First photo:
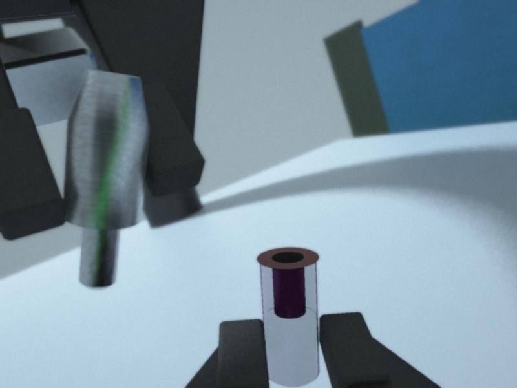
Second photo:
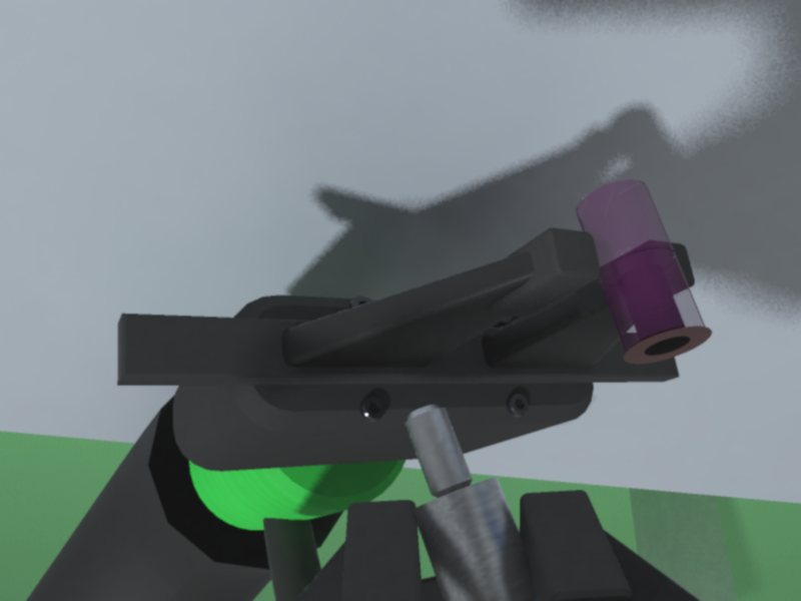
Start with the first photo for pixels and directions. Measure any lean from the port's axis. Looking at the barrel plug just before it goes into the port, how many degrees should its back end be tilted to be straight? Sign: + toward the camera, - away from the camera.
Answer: -3°
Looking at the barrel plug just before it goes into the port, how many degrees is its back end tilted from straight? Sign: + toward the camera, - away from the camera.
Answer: +3°
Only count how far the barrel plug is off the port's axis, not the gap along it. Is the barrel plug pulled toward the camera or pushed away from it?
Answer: pulled
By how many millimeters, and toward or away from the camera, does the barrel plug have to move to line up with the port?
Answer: 11 mm away from the camera.
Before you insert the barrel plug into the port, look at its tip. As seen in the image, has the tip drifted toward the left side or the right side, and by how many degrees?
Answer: The left side, 11 degrees
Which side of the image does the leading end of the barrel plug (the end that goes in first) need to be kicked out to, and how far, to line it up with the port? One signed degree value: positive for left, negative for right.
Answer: -11°
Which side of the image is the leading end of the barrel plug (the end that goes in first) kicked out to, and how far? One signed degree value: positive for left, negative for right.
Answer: 11°
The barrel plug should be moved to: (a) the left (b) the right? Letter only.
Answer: b
